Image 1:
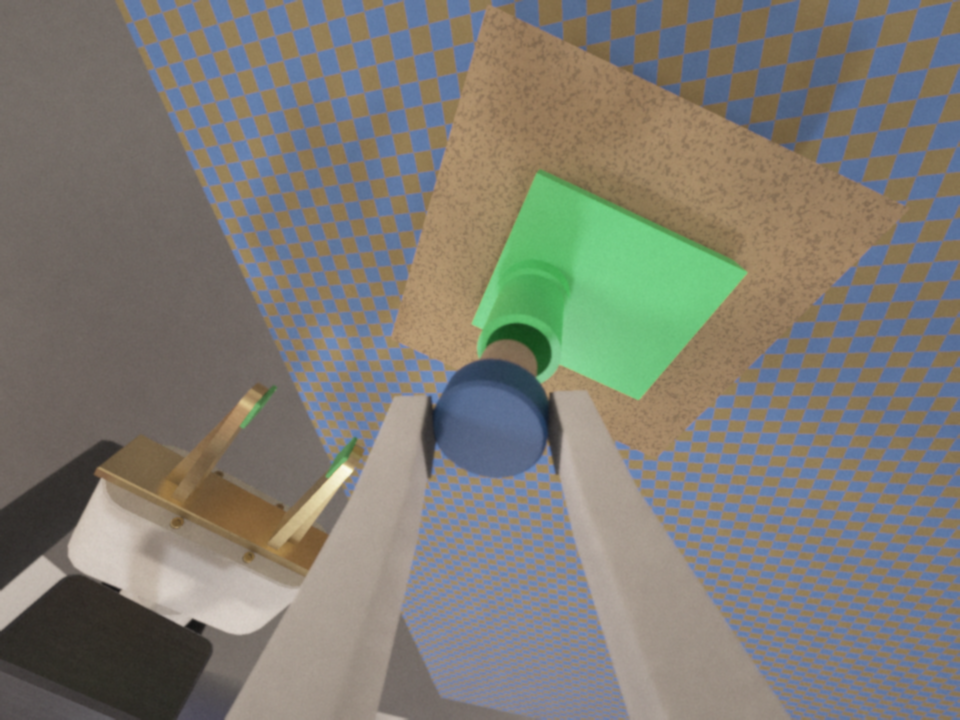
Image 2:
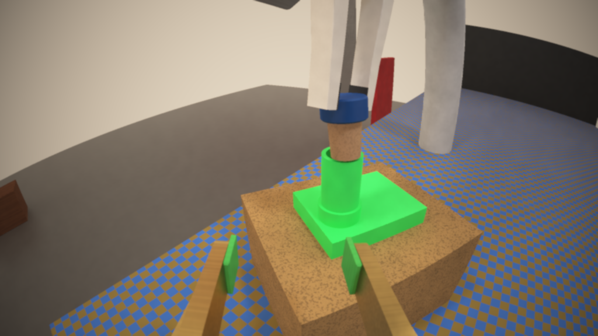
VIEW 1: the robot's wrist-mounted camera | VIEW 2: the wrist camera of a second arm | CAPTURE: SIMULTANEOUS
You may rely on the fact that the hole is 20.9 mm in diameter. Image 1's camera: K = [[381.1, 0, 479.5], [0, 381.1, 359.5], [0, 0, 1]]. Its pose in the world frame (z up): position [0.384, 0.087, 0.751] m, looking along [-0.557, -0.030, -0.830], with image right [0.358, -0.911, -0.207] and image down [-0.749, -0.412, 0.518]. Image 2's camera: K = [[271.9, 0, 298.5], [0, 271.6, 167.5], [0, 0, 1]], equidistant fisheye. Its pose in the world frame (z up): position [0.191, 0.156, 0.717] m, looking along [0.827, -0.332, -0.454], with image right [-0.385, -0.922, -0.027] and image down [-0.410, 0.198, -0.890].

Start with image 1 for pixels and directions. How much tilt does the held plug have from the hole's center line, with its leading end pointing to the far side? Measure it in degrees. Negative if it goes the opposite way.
6
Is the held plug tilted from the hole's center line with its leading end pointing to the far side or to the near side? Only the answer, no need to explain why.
far side
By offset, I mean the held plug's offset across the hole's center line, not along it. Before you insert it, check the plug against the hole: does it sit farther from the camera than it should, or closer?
Farther
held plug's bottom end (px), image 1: (508, 366)
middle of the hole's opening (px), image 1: (518, 352)
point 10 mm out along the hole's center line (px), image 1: (513, 370)
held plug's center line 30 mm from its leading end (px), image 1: (491, 419)
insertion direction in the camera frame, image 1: [0.21, -0.52, 0.83]
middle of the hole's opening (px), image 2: (342, 153)
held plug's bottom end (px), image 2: (345, 155)
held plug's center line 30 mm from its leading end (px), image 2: (343, 106)
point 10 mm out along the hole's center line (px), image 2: (343, 138)
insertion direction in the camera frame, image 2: [0.03, 0.89, 0.45]
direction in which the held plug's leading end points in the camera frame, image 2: [0.09, 0.92, 0.39]
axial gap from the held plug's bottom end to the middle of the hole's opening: 1.1 mm
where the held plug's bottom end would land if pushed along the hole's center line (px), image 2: (345, 157)
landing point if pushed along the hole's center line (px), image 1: (508, 364)
